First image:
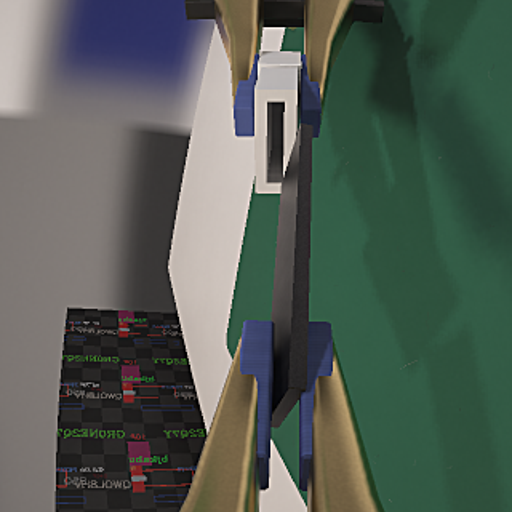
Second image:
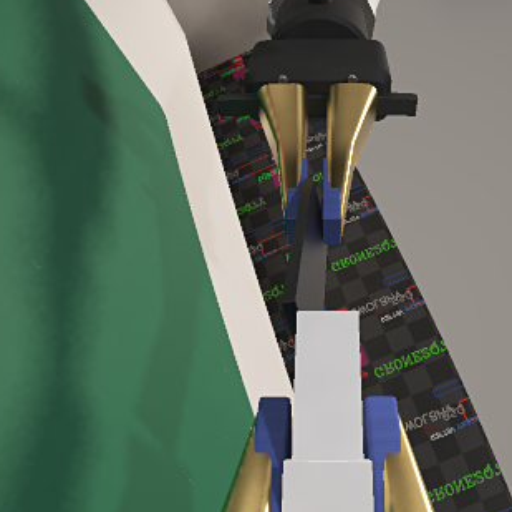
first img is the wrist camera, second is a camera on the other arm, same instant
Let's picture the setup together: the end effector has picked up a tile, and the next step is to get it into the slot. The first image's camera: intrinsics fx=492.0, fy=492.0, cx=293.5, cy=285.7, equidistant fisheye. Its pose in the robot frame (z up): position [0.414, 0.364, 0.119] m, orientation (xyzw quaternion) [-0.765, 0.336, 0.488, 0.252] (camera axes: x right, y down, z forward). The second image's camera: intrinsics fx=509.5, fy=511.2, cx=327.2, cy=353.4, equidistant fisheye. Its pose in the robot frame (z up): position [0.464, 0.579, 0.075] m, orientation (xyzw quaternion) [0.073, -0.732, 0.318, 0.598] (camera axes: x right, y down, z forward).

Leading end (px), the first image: (296, 155)
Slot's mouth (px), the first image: (275, 143)
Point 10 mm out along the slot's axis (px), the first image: (274, 154)
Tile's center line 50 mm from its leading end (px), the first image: (289, 283)
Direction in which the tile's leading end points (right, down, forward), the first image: [0.04, -0.83, 0.56]
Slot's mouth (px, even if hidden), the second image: (327, 353)
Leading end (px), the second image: (301, 343)
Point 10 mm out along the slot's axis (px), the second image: (327, 320)
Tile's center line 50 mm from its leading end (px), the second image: (311, 250)
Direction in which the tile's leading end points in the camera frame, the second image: [-0.03, 0.65, -0.76]
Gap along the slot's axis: 4.5 mm
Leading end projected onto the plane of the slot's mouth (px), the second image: (300, 358)
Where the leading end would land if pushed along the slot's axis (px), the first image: (296, 150)
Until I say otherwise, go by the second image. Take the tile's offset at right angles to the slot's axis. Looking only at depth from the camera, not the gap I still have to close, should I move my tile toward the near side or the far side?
Toward the near side.
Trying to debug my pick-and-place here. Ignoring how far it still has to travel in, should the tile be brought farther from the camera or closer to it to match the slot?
Closer
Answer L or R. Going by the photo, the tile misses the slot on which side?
L
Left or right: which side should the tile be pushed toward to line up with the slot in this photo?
right
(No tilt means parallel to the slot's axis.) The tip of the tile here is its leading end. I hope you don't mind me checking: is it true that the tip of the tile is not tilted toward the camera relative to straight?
No
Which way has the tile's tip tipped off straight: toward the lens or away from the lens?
Toward the lens, by 18.8°.
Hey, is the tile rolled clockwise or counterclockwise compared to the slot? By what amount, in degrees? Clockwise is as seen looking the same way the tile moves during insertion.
Clockwise, 12.5°
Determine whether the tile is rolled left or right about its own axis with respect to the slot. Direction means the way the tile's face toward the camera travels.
Left
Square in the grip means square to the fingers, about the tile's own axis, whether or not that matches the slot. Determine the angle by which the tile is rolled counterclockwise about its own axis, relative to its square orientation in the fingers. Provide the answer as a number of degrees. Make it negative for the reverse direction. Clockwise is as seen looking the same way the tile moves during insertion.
-12.3
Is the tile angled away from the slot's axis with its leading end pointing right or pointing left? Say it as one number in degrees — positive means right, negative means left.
-2.1
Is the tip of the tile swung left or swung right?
It's swung left.
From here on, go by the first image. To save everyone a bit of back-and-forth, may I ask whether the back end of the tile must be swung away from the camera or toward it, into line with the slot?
Toward
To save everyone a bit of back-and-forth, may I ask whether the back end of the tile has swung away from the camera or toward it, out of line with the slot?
Away
